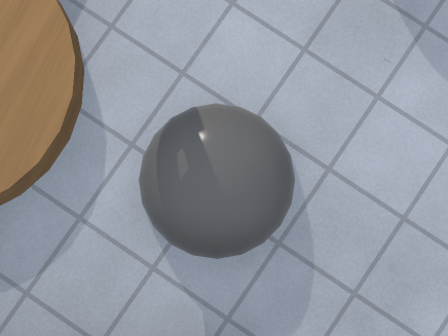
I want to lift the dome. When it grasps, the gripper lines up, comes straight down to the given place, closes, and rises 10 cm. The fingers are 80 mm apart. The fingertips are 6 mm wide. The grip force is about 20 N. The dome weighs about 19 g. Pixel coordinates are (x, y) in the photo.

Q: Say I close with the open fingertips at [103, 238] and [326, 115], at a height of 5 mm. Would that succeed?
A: Yes.
